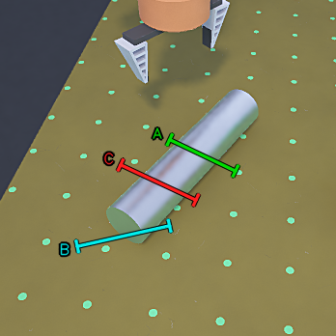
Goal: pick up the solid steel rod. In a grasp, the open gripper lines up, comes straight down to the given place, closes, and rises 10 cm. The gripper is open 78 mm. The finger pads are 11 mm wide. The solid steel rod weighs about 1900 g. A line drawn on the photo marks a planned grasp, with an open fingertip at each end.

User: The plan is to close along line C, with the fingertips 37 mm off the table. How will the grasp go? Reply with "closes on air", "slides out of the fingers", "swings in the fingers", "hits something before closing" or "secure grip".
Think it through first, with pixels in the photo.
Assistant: Open fingertips: [120, 164] and [195, 200]
Way in: clear.
The fingers overlap it by 3 mm from their tips.
They meet a corner or a slope.
That's too steep for friction to hold.
Answer: slides out of the fingers
